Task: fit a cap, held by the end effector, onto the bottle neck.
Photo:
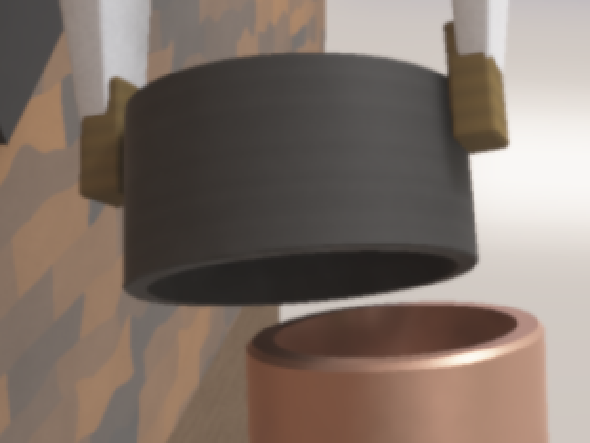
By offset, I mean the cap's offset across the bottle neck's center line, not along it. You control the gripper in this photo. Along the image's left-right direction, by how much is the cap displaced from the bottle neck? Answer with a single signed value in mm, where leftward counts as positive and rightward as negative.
+11 mm

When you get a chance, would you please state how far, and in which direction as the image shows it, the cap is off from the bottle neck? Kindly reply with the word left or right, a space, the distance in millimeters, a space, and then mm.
left 11 mm

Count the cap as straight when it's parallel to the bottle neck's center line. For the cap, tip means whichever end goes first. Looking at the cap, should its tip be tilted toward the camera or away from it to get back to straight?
away

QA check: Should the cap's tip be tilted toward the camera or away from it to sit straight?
The tip should be tilted 17.9° away from the camera.

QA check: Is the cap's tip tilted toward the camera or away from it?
The tip is tilted 17.9° toward the camera.
